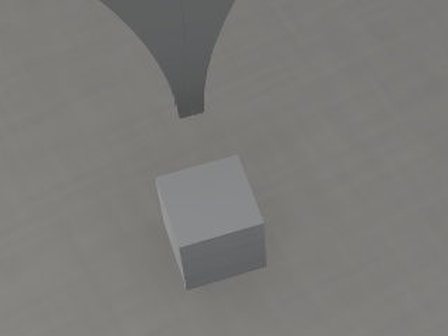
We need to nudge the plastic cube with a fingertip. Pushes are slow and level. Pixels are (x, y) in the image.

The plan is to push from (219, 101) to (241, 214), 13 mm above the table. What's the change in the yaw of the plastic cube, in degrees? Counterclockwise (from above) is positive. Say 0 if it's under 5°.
-28
